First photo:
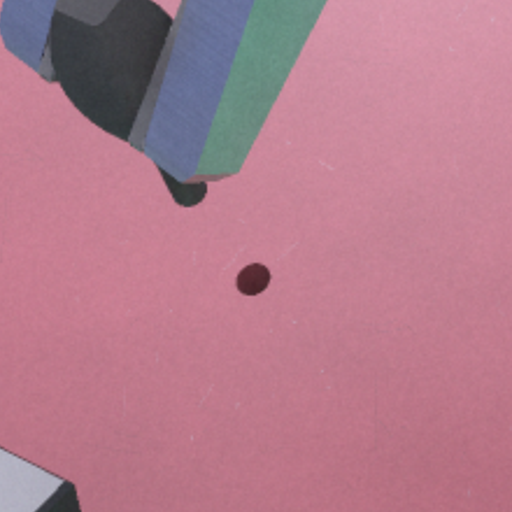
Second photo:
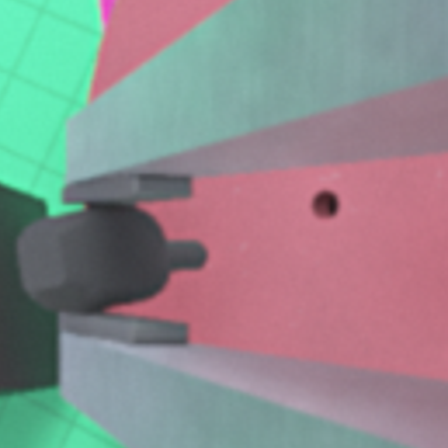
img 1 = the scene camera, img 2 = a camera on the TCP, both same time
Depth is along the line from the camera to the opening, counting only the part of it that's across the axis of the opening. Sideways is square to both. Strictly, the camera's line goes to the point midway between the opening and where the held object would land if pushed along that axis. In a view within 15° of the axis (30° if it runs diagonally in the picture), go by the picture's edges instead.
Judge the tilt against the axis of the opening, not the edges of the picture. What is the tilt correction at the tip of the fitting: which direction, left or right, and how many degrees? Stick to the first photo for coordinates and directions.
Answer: Right, 4°

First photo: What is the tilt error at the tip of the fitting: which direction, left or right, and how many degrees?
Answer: Left, 4°

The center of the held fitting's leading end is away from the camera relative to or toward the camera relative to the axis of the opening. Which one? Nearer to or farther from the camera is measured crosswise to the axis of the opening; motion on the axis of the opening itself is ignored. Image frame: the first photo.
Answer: toward

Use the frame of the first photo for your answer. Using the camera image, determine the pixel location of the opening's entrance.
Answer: (253, 279)

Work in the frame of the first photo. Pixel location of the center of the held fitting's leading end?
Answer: (190, 192)

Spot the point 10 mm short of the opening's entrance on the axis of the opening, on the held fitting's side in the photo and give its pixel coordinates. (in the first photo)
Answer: (223, 234)

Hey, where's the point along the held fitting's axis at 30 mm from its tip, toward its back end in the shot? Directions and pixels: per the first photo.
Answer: (98, 12)

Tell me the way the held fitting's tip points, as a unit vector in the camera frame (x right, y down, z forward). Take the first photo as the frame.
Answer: [0.25, 0.57, 0.79]

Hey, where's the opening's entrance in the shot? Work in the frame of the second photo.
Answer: (325, 205)

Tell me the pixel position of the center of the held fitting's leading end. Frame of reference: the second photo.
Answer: (195, 255)

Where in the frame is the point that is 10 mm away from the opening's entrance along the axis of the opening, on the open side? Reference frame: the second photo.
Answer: (291, 201)

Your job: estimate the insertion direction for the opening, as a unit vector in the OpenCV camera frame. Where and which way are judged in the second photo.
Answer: [0.62, 0.01, 0.78]

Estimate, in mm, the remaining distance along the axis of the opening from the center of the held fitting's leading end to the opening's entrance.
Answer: 29.2 mm

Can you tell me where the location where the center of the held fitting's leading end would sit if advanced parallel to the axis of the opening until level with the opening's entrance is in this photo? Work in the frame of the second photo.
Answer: (307, 258)

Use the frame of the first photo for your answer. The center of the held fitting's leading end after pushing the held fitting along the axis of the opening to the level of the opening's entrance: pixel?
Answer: (282, 330)
